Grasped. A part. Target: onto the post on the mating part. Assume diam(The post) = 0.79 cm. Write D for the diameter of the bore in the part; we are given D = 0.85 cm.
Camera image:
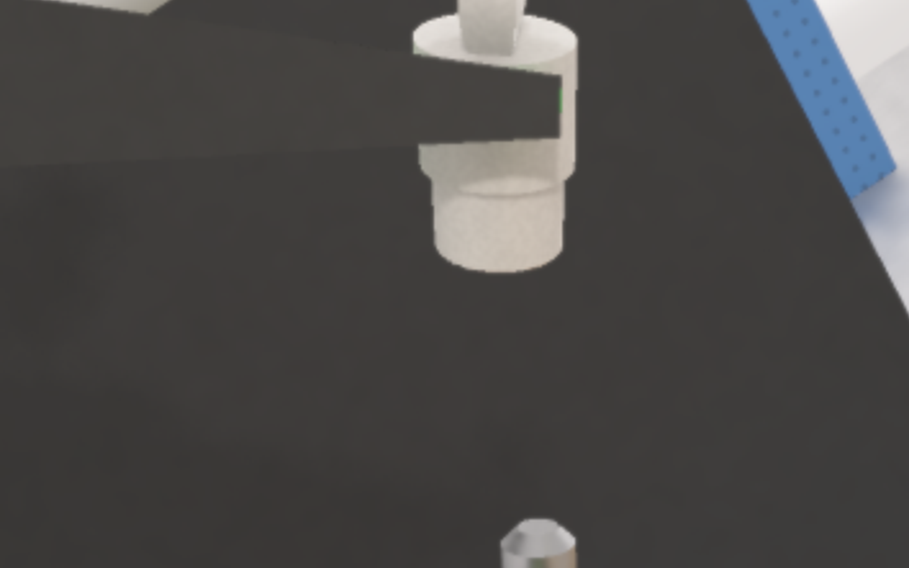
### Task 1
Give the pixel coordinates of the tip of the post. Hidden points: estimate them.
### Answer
(537, 526)
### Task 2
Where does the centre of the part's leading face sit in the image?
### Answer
(499, 244)
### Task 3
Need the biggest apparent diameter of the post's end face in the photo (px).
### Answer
41
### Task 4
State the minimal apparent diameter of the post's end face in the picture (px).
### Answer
16
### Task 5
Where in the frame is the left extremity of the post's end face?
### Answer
(517, 527)
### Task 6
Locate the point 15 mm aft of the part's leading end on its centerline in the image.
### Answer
(496, 113)
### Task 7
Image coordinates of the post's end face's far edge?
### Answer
(537, 518)
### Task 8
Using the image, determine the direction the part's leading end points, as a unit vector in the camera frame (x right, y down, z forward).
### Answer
[-0.05, 0.77, 0.63]
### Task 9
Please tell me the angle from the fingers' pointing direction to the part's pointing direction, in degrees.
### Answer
89
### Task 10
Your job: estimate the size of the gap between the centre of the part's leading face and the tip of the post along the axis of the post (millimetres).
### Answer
25.0
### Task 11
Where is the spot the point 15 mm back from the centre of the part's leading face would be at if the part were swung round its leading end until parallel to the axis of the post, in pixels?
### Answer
(492, 105)
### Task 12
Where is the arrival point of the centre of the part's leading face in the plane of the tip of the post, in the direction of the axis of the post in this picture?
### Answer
(509, 453)
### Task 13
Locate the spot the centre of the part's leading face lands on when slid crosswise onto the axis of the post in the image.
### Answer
(528, 291)
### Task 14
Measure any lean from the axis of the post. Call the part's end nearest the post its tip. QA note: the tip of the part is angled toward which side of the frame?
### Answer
Left
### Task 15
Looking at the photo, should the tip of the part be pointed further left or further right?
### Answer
It should be pointed further right.
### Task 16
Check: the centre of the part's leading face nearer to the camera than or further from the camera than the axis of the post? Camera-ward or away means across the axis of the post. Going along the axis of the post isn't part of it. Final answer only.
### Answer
Further
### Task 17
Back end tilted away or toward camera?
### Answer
toward
